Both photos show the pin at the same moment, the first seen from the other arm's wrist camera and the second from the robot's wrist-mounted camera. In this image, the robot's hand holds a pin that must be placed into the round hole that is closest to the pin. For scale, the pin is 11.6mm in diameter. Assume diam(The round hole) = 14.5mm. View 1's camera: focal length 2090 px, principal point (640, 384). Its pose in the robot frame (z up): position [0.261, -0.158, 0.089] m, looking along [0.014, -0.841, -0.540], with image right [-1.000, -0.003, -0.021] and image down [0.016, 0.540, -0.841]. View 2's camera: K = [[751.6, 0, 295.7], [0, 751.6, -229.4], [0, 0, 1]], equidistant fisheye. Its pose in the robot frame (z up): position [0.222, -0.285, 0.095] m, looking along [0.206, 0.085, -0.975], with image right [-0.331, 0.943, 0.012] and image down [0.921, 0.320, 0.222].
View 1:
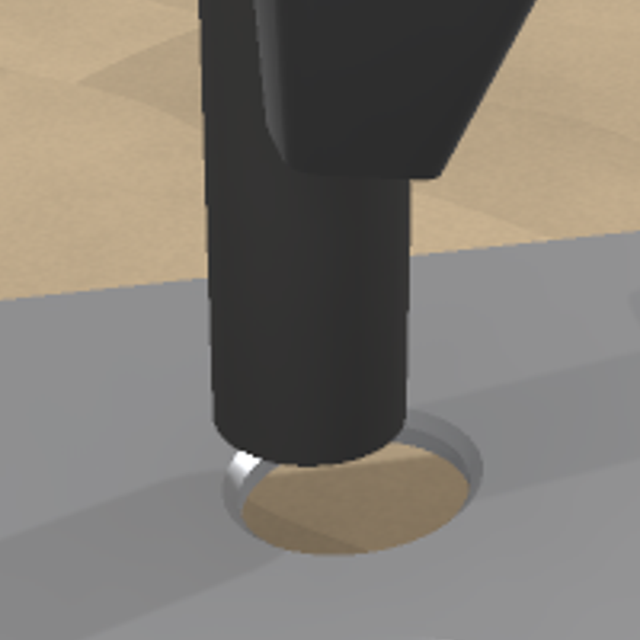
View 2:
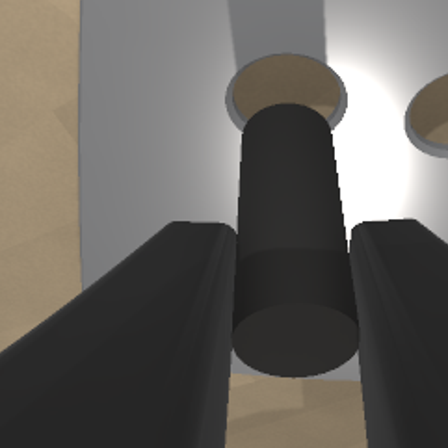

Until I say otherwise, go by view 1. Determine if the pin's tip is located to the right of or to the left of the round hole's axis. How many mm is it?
2.1 mm left

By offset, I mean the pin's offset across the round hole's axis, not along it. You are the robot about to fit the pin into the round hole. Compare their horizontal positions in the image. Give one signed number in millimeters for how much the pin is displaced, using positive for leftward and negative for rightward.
+2.1 mm

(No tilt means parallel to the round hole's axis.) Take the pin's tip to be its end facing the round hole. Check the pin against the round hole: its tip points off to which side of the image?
Left

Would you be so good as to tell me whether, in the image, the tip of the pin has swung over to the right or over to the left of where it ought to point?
It has swung 6° over to the left.

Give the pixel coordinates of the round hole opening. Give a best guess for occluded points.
(353, 476)

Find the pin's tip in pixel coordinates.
(310, 412)

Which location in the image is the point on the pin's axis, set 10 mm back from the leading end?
(309, 268)

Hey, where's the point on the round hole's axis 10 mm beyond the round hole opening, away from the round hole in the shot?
(337, 339)

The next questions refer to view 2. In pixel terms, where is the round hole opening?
(286, 102)

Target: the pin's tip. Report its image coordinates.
(287, 140)

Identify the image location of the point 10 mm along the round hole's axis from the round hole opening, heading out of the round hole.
(286, 151)

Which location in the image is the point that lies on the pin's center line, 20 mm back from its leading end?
(291, 243)

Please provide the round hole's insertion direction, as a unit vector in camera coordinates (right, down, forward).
[-0.01, -0.22, 0.97]

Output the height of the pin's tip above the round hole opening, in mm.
5.3

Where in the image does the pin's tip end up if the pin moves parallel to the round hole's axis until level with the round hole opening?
(287, 114)

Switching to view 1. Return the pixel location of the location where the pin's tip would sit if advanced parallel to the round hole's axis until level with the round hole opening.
(319, 484)
